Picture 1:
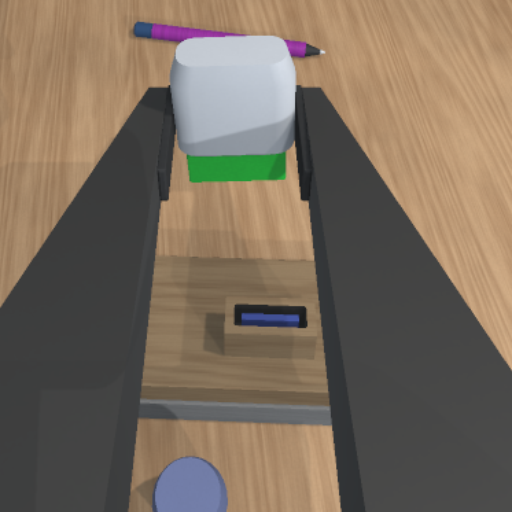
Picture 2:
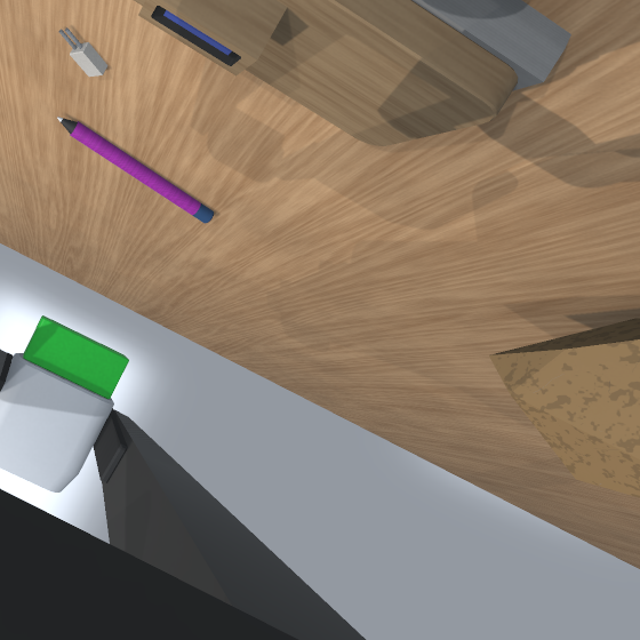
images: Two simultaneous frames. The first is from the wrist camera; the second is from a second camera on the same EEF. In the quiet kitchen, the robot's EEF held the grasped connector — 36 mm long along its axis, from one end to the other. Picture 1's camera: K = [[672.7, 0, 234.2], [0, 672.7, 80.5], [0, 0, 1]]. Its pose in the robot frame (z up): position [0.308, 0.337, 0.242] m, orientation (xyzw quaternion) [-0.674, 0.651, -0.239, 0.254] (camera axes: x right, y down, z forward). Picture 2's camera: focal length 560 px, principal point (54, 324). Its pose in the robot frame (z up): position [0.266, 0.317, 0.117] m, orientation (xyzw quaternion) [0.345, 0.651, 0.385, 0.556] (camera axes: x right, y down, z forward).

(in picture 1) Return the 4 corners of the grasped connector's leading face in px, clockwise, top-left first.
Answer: (191, 160), (284, 157), (286, 180), (189, 183)

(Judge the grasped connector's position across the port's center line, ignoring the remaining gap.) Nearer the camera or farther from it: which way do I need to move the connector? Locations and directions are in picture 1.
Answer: Farther from it.

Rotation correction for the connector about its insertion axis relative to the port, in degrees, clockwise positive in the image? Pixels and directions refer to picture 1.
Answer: +2

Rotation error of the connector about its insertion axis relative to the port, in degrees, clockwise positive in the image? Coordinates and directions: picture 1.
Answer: -2

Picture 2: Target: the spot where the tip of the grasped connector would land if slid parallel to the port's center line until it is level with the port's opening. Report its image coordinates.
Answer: (249, 44)

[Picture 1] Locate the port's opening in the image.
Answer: (270, 315)

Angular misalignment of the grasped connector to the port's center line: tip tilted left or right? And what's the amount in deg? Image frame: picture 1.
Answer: Right, 2 degrees

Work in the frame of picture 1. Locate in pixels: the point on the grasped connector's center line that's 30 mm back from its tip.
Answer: (232, 74)

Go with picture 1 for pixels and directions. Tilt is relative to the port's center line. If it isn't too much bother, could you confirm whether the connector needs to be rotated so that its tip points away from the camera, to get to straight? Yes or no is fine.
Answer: No

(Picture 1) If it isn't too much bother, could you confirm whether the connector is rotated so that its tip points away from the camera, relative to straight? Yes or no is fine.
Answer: Yes

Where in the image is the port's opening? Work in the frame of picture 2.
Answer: (195, 36)

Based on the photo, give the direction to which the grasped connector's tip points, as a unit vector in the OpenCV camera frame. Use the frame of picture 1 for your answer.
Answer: [0.04, 0.77, 0.64]

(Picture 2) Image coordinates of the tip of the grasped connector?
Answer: (85, 337)

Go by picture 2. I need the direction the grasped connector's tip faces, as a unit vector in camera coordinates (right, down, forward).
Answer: [0.44, -0.89, -0.08]

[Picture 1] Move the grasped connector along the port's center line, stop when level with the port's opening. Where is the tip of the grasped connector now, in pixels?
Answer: (236, 345)

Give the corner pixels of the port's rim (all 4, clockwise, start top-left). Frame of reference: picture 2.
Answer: (157, 4), (242, 57), (230, 66), (150, 17)

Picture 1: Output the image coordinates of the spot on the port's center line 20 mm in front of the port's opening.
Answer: (272, 276)

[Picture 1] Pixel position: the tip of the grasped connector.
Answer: (237, 170)

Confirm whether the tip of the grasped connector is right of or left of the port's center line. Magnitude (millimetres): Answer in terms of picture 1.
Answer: Left, 10 mm

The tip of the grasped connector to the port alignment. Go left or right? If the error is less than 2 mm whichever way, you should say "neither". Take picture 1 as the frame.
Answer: Right

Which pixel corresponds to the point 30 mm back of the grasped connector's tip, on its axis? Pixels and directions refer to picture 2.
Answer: (30, 446)

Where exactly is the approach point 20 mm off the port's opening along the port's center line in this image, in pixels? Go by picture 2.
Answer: (153, 113)
